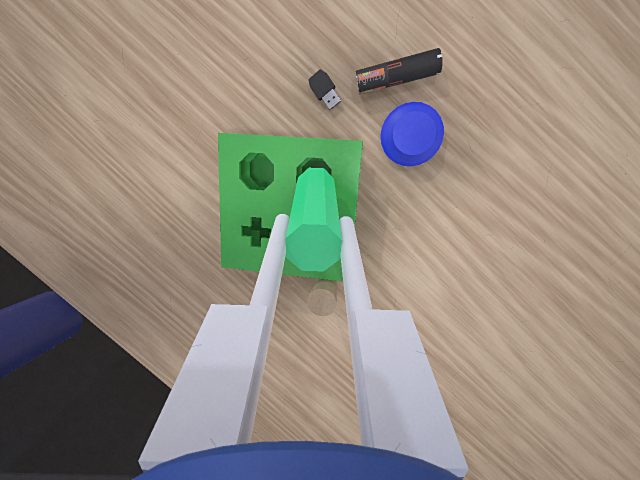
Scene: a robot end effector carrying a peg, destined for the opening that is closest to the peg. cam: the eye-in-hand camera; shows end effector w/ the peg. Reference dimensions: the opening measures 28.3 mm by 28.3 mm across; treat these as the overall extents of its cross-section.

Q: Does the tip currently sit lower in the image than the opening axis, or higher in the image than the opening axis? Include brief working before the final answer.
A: Tip at (315, 185), opening at (313, 176)
Gap along the axis ≈ 14.6 mm
Pushed straight in, it lands at (318, 184)
Its miss has a component of 8.0 px toward the bottom of the picture
Scale that way ≈ 1.27 px/mm
Offset = 8.0 / 1.27 = 6.3 mm
Final answer: Lower
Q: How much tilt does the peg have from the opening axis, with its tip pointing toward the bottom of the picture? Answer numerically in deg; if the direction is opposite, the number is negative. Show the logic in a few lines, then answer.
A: Tip at (315, 185)
50 mm back along its center line: (314, 214)
If it were straight, that would be at (302, 191)
The difference has a component of 22.9 px toward the bottom of the picture
At about 1.68 px/mm, that's 22.9 / 1.68 = 13.6 mm
Its tail end leans asin(13.6 / 50) = 16° that way, so its tip points toward the top of the picture
Final answer: -16
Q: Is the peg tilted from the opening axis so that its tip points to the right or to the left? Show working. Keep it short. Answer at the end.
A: Tip at (315, 185)
50 mm back along its center line: (314, 214)
If it were straight, that would be at (302, 191)
The difference has a component of 11.4 px to the right
At about 1.66 px/mm, that's 11.4 / 1.66 = 6.9 mm
Its tail end leans asin(6.9 / 50) = 8° that way, so its tip points to the left
Final answer: Left
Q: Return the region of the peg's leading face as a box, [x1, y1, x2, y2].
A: [298, 167, 333, 202]
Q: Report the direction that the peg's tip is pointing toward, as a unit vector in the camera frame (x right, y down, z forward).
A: [0.00, -0.50, 0.87]
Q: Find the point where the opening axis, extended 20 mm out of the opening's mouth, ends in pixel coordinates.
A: (309, 177)
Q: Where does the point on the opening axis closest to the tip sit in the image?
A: (310, 176)
